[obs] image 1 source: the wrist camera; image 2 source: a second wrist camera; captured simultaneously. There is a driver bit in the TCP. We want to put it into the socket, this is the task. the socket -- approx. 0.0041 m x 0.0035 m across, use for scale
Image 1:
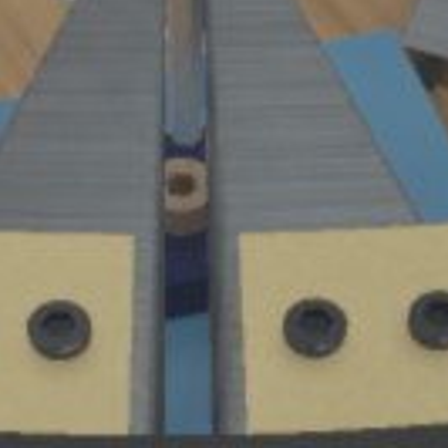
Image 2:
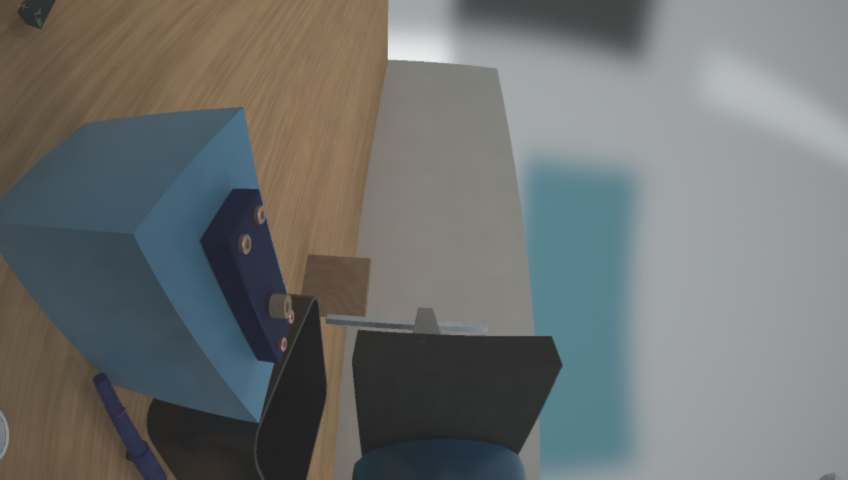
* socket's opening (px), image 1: (181, 183)
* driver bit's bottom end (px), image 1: (186, 135)
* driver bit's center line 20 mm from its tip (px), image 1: (185, 15)
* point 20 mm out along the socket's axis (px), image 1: (179, 80)
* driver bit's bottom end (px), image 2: (326, 319)
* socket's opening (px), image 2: (287, 306)
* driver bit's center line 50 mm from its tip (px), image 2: (478, 327)
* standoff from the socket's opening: 14.4 mm
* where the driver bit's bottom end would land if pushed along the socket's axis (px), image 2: (285, 315)
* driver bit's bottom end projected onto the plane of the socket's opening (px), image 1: (186, 207)

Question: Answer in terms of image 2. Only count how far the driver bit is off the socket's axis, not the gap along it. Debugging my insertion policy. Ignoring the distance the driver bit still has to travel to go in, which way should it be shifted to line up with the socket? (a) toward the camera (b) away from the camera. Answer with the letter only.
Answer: b

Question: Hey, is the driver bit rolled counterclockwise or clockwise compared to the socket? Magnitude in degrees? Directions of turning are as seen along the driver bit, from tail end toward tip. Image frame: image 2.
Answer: Hard to tell from this view: probably between 15 deg clockwise and 15 deg counterclockwise. I'd look again from closer, or from another side.

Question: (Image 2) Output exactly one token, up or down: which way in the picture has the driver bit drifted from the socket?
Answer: down

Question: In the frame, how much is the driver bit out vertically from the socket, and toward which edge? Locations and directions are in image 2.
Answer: 2.9 mm, toward the bottom edge

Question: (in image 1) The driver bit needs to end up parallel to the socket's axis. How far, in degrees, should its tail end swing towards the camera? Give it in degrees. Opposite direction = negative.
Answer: 0
